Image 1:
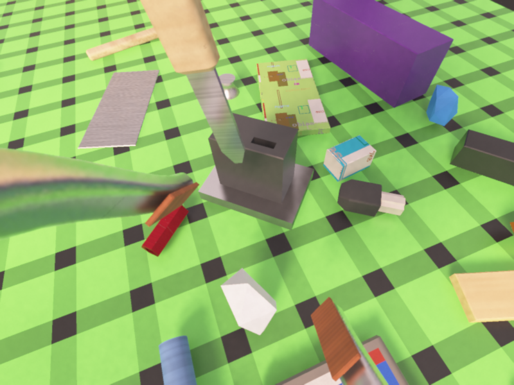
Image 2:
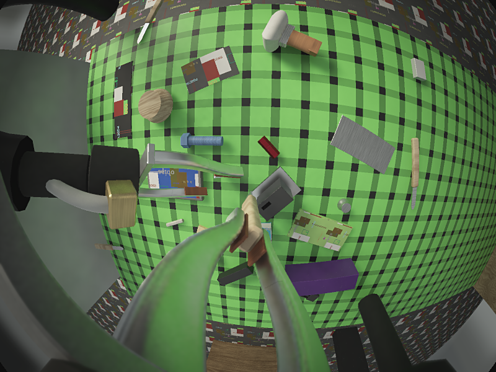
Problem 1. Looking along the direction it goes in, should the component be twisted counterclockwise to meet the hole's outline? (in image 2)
No.
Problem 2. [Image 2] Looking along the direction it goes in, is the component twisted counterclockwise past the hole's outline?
Yes.
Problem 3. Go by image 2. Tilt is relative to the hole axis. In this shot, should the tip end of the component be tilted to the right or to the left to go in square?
It should be tilted to the right.
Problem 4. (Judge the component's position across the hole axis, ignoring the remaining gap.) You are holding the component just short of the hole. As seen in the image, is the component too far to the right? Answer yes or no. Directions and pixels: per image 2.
No
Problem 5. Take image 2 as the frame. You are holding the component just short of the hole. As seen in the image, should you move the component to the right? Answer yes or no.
Yes
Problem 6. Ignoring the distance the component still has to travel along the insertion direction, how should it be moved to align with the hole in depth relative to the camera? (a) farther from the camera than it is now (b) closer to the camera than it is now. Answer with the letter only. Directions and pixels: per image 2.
a
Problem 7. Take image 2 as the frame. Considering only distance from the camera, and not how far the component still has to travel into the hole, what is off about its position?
It is too close to the camera
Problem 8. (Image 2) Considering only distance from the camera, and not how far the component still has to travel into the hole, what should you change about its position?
Move it farther from the camera
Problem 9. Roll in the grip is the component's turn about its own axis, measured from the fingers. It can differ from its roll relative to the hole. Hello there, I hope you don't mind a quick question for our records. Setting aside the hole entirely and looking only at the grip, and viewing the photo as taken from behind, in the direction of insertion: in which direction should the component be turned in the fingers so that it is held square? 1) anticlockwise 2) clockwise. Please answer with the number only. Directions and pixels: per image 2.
2
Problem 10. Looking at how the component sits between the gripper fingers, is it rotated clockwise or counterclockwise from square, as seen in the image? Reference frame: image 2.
Counterclockwise
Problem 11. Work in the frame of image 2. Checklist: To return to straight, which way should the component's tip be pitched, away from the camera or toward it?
The tip should be pitched 10° toward the camera.
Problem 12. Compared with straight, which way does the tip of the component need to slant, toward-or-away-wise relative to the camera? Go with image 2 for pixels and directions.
Toward the camera
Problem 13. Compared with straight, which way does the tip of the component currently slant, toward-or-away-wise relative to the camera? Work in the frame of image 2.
Away from the camera
